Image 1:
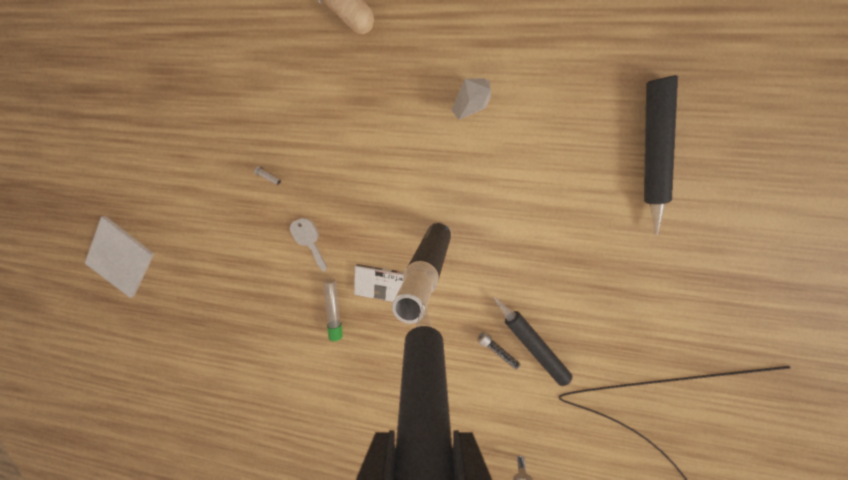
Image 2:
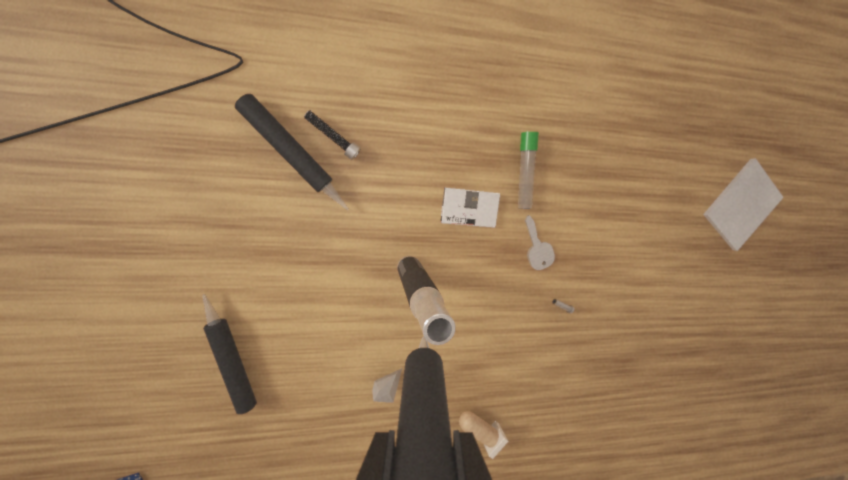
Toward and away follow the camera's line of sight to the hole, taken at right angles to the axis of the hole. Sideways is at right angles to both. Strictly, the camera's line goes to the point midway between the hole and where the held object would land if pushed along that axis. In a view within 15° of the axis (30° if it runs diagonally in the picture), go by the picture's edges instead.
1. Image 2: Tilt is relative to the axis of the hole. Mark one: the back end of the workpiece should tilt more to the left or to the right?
right
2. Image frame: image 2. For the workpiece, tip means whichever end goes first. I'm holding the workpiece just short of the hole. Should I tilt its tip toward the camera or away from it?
Toward the camera.
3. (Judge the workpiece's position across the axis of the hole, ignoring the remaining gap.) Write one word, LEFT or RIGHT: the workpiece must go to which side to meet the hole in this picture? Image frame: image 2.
RIGHT
